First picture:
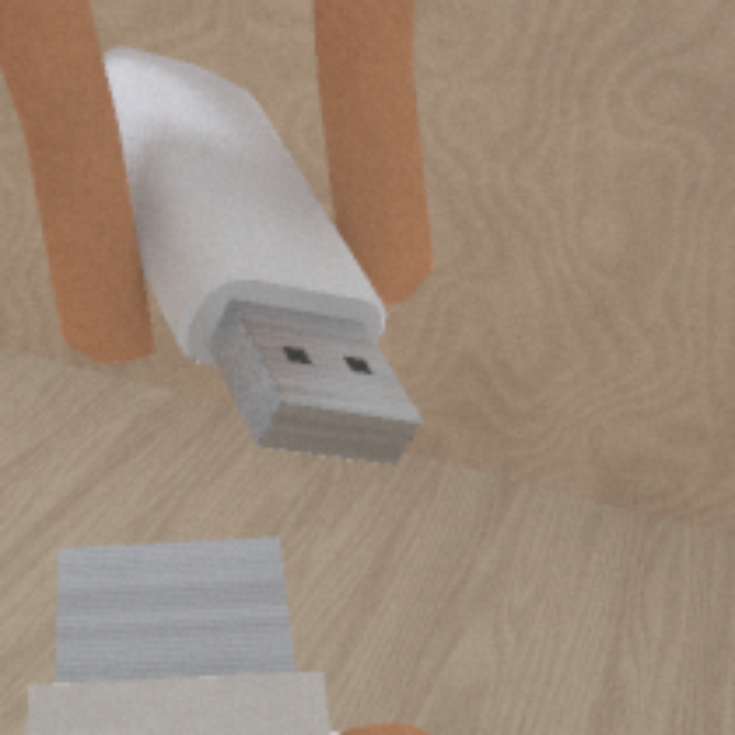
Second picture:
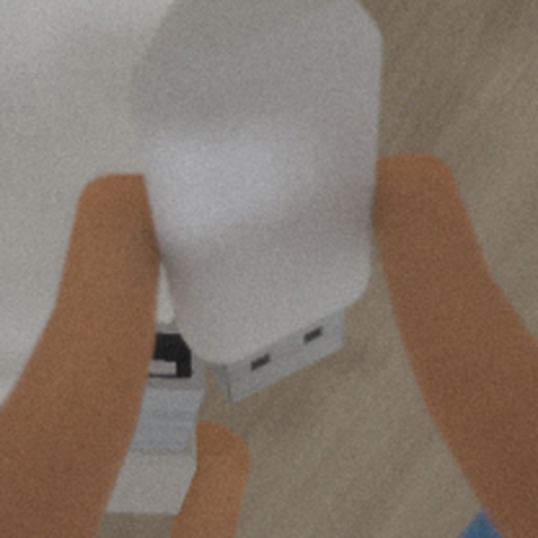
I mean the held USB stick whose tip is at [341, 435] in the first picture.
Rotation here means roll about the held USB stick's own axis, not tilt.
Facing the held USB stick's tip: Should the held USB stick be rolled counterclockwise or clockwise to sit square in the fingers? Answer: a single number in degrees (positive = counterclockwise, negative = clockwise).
25
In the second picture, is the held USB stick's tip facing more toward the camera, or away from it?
away
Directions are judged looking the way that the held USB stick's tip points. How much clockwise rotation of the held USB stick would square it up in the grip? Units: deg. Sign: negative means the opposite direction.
25
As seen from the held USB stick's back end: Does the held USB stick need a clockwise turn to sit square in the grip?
yes
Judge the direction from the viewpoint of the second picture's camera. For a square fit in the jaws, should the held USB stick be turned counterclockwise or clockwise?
clockwise
